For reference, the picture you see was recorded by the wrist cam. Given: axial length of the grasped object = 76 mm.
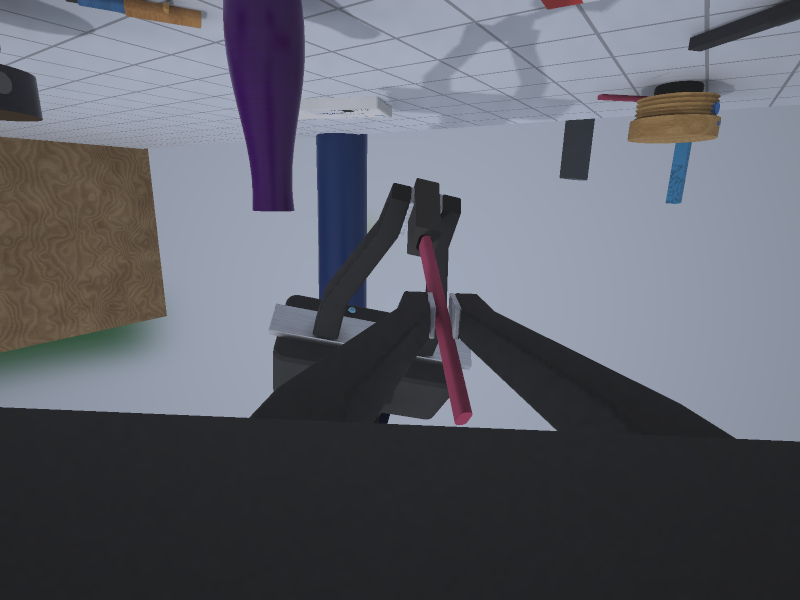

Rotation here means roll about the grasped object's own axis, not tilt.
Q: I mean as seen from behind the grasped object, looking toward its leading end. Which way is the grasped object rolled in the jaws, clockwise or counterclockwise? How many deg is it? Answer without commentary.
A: 13° clockwise
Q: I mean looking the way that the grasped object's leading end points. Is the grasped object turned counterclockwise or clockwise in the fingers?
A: Clockwise
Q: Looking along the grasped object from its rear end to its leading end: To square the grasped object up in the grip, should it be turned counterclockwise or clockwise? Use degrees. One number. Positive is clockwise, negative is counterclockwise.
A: -13
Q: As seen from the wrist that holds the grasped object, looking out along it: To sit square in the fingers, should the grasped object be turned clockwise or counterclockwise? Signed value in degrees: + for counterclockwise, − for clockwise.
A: +13
